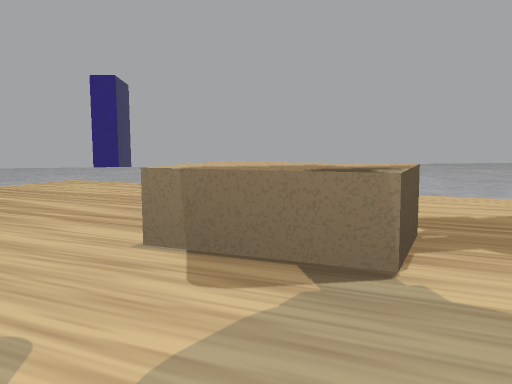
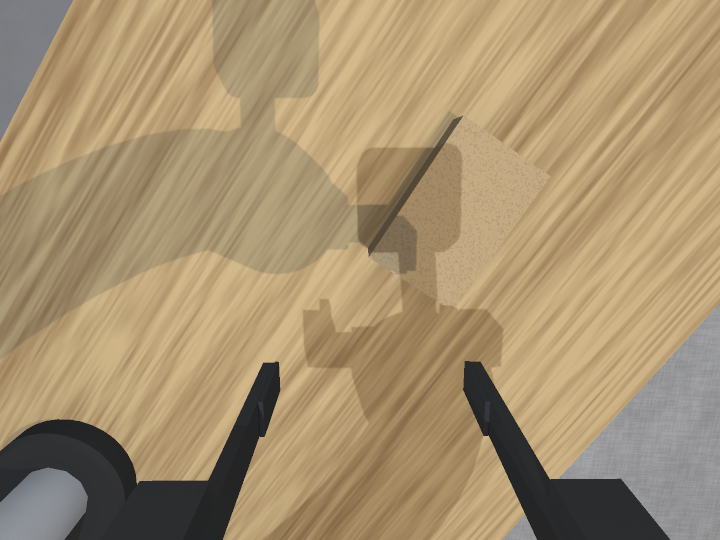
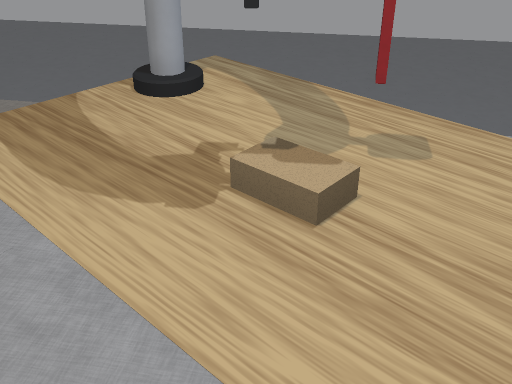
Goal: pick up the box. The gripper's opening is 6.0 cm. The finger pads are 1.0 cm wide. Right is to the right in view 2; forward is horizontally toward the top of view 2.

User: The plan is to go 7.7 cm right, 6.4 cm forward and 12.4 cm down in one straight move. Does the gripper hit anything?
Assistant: Yes.
